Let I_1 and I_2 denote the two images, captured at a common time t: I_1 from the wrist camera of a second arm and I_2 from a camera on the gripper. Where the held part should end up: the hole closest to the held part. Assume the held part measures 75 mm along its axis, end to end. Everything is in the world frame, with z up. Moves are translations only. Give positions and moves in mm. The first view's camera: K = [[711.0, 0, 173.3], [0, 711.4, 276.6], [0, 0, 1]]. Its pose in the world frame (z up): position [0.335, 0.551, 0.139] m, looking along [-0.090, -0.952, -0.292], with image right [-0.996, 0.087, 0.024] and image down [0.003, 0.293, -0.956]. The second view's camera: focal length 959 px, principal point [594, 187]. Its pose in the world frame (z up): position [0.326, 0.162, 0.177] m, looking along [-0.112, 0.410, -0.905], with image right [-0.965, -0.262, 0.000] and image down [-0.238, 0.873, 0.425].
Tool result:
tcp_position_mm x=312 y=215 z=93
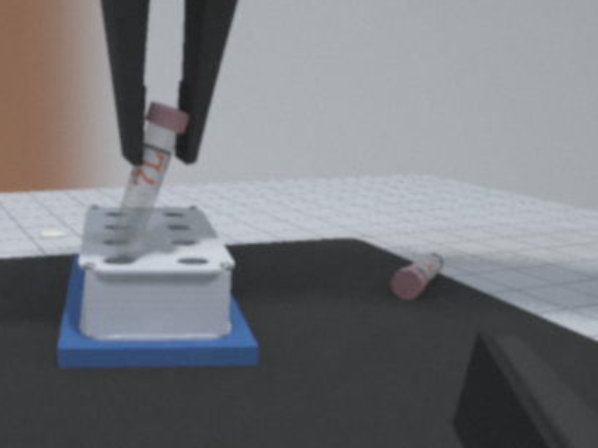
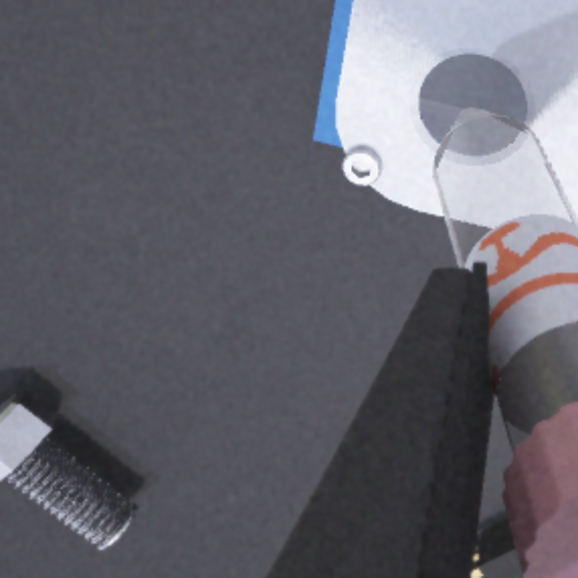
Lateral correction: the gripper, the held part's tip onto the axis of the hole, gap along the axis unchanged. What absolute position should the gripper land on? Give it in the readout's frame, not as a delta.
x=312 y=214 z=93
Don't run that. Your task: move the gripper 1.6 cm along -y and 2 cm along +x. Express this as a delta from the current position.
x=20 y=-16 z=0
